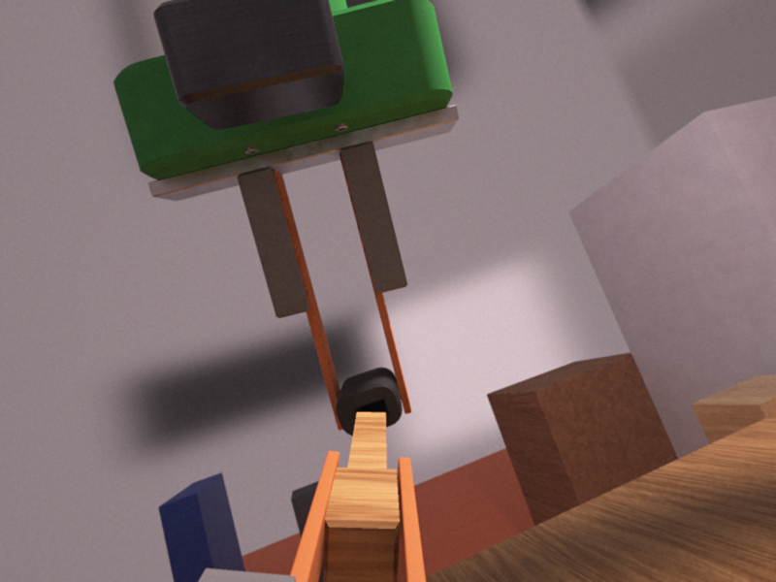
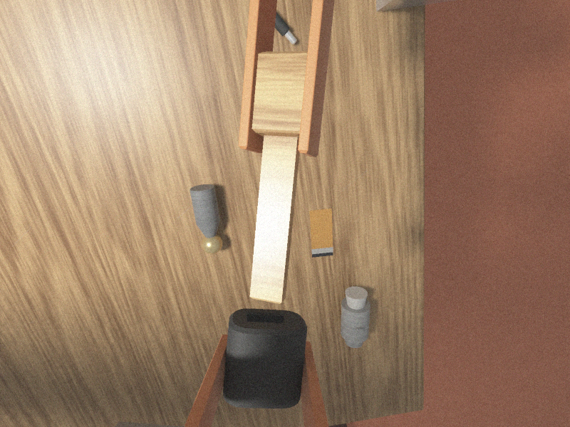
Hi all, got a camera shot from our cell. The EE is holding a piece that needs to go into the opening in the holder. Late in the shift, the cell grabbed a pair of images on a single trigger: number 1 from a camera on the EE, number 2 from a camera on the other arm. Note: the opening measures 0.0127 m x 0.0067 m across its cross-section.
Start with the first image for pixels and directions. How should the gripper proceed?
Twist the piece 21.0° counterclockwise, as seen from its back end. Then guide it straight in.
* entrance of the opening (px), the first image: [371, 412]
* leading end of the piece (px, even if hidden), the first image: [371, 418]
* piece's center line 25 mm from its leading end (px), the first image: [369, 446]
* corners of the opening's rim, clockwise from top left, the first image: [353, 409], [383, 399], [389, 414], [359, 424]
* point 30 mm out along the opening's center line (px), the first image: [369, 444]
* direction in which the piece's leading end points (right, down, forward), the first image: [0.00, -0.07, 1.00]
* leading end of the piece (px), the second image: [267, 299]
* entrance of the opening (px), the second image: [266, 317]
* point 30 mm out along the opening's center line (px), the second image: [273, 230]
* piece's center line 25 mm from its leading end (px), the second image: [274, 227]
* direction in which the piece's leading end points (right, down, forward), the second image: [-0.09, 0.99, 0.08]
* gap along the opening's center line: 0.006 m
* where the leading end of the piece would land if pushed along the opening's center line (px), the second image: [266, 317]
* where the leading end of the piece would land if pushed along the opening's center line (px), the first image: [371, 412]
